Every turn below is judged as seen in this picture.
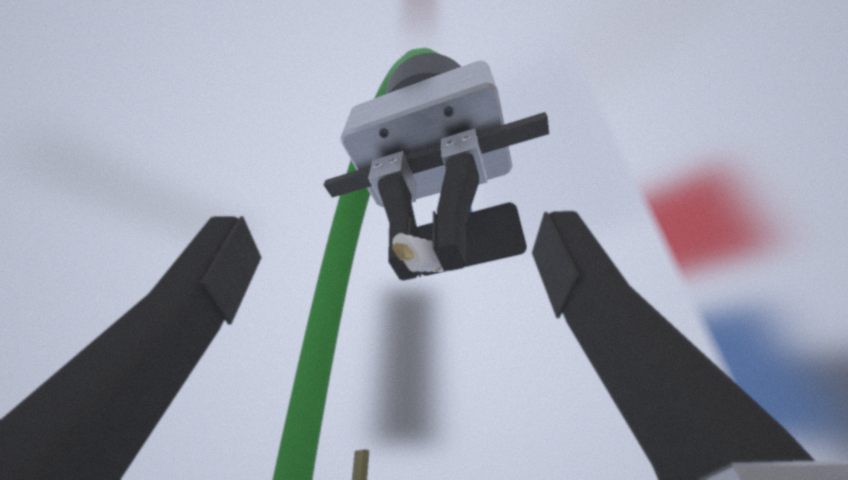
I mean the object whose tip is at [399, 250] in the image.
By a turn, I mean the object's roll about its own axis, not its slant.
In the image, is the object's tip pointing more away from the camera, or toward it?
Toward

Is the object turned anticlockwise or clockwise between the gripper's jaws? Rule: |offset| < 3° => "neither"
Anticlockwise
